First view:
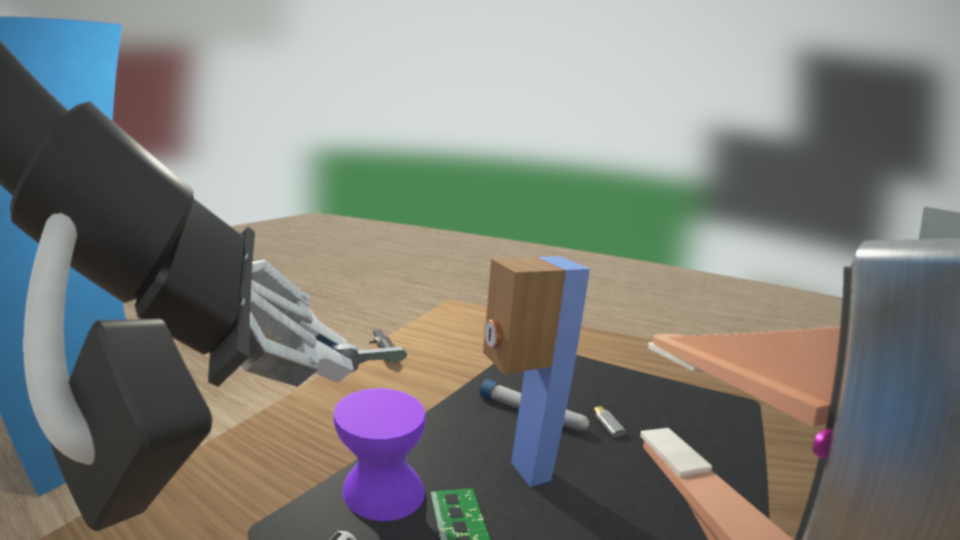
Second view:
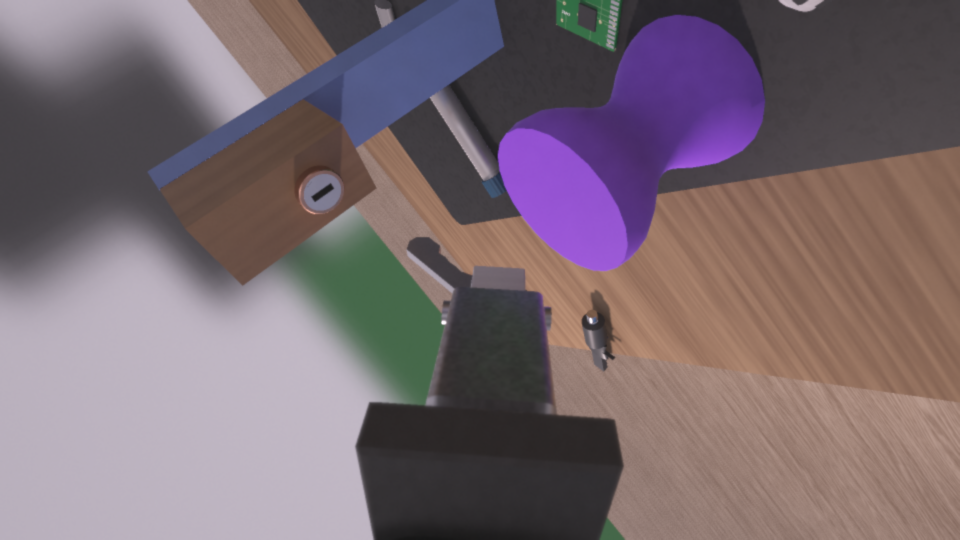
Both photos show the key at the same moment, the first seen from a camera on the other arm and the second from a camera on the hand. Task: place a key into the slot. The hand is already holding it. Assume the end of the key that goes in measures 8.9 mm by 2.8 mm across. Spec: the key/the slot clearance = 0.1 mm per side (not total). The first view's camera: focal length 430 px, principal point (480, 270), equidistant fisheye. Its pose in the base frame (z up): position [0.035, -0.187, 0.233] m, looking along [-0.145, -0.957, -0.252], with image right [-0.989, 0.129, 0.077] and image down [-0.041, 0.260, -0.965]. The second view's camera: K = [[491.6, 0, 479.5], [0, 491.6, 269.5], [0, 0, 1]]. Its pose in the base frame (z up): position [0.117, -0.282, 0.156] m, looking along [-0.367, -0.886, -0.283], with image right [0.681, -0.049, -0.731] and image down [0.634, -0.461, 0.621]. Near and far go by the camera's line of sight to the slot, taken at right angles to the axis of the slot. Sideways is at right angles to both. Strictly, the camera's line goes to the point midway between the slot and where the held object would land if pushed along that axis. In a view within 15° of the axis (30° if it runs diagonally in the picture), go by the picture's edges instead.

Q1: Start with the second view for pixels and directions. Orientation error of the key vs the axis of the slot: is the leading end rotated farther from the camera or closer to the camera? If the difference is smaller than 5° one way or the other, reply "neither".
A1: neither

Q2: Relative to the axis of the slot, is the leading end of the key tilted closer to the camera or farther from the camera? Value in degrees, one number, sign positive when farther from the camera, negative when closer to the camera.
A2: 0

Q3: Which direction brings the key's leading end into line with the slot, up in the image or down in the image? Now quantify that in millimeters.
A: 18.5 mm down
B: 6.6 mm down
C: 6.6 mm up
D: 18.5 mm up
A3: B

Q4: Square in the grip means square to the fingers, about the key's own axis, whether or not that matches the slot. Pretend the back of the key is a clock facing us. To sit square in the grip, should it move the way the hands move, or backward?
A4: It should move the way the hands move, 8°.

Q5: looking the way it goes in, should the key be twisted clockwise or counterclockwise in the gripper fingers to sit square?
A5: clockwise

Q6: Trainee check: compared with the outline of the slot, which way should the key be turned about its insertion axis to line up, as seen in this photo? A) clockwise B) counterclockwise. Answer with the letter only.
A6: B

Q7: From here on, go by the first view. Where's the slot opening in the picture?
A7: (489, 334)

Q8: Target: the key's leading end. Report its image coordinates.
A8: (406, 353)

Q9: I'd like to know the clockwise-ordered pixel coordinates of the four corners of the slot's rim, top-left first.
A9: (489, 326), (491, 328), (490, 341), (488, 340)

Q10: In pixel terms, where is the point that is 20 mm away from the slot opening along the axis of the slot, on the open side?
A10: (460, 337)

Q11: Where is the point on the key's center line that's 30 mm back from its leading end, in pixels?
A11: (355, 358)

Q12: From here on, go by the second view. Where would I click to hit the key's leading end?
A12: (413, 242)

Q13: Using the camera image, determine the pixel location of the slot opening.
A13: (322, 192)

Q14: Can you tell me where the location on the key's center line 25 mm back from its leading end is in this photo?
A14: (462, 281)

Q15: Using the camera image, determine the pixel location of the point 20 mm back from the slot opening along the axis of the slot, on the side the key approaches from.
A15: (347, 213)

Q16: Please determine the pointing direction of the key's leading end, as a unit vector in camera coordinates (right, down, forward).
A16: [-0.64, -0.48, 0.60]

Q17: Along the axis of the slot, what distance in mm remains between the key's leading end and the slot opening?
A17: 53.7 mm

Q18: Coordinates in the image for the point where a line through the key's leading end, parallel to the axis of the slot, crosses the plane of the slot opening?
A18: (335, 180)

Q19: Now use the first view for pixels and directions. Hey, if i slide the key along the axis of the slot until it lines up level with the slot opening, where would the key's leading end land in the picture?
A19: (489, 344)

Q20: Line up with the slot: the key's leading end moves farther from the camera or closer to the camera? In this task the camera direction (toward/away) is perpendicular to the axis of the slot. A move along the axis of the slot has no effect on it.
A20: Closer

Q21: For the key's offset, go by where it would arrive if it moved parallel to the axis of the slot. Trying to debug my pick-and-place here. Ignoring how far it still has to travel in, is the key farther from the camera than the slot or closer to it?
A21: Farther

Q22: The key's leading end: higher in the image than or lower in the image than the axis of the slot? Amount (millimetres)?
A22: Lower, 6.4 mm

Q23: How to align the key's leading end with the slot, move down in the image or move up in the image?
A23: Up
